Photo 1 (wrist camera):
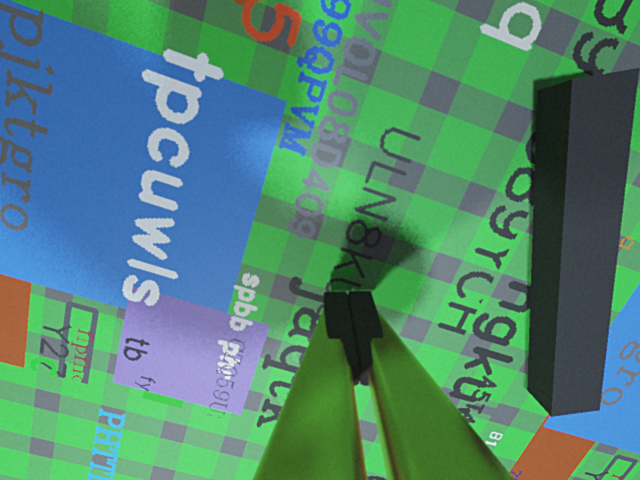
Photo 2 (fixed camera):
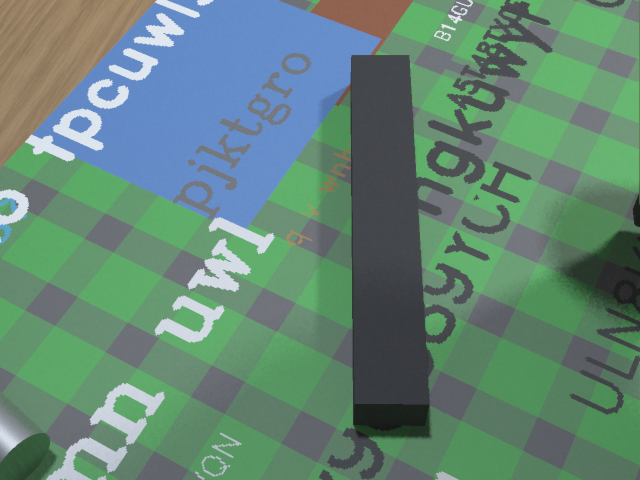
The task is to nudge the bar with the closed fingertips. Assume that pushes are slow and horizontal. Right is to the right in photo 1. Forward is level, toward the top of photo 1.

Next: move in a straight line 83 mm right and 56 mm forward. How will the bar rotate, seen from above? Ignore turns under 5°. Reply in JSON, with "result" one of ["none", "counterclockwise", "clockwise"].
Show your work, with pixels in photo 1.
The push goes from (347, 299) to (602, 143).
In photo 1, it goes mostly right.
The center of mass is at (571, 264).
The push's line passes above the center of mass.
Pushing right, above the center of mass, turns it clockwise.
Answer: {"result": "clockwise"}
